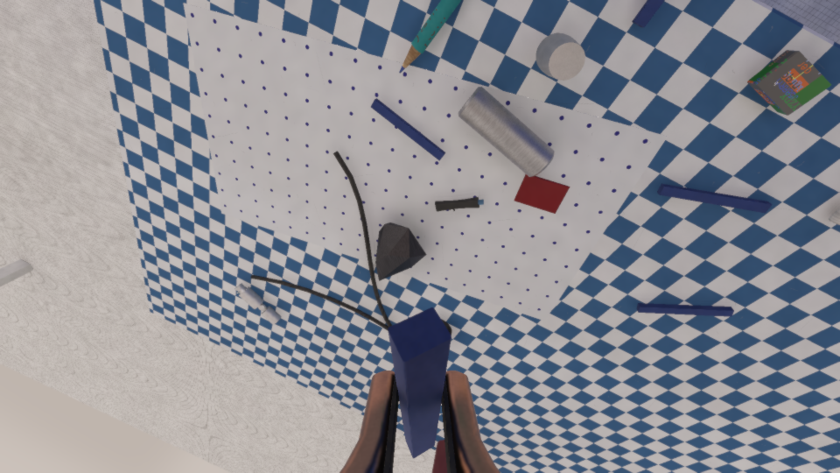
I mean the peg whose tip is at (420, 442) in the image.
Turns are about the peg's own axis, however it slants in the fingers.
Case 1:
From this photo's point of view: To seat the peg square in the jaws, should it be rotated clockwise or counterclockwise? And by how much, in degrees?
27.3° clockwise
